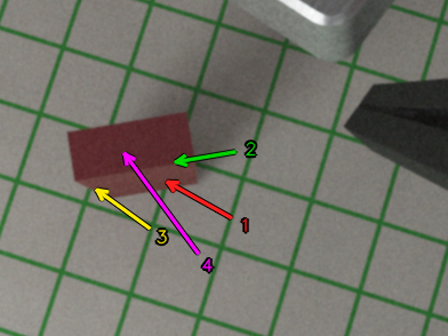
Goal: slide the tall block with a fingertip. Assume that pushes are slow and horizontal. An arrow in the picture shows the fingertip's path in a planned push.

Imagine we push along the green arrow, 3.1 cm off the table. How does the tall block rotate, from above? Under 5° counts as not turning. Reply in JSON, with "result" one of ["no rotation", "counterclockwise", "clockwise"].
{"result": "no rotation"}
